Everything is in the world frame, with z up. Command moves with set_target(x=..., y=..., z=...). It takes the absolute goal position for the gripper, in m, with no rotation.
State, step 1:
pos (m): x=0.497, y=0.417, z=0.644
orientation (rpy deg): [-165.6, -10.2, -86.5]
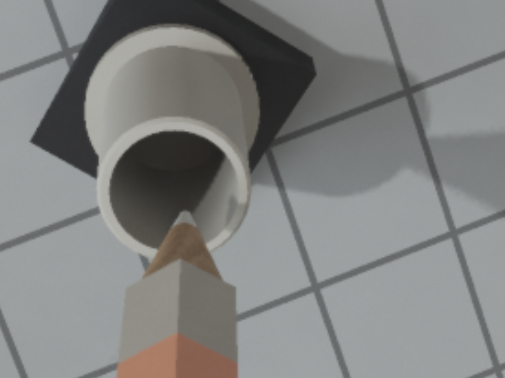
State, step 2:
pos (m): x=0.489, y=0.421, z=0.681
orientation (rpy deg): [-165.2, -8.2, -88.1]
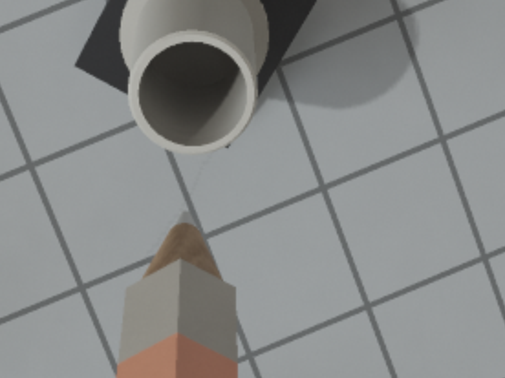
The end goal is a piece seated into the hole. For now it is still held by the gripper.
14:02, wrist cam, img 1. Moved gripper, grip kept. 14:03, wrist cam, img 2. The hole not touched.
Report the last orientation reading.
[-165.2, -8.2, -88.1]
